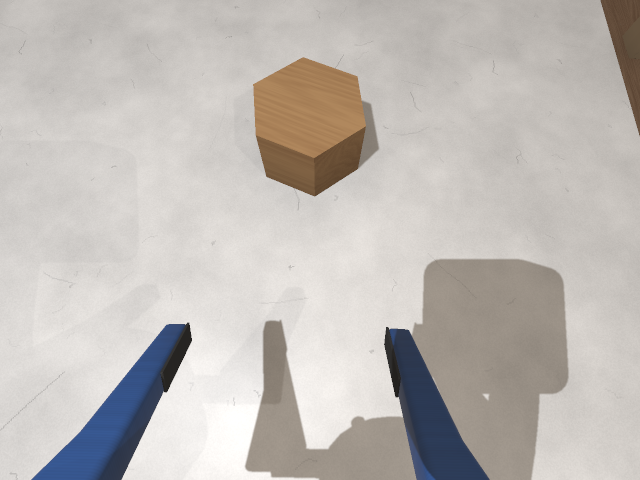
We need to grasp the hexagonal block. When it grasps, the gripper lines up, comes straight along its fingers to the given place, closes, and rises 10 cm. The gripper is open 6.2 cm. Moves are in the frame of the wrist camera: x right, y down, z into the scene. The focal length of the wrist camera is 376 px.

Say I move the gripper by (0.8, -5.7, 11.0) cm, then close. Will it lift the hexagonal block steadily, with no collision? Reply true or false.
false

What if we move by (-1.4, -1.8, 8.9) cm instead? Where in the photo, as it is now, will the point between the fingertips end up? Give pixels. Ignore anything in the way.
(276, 261)

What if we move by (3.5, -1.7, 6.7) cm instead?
(369, 265)

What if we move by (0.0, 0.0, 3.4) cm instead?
(294, 313)

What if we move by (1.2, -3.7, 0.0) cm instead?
(324, 217)
